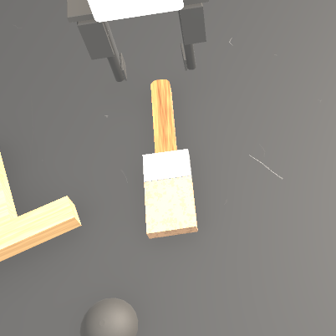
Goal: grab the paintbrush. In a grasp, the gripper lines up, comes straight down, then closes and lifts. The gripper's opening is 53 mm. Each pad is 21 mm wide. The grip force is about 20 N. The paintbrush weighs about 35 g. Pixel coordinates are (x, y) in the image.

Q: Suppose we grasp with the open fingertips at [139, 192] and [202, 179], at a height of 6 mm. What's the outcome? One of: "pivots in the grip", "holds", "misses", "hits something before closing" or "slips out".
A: holds
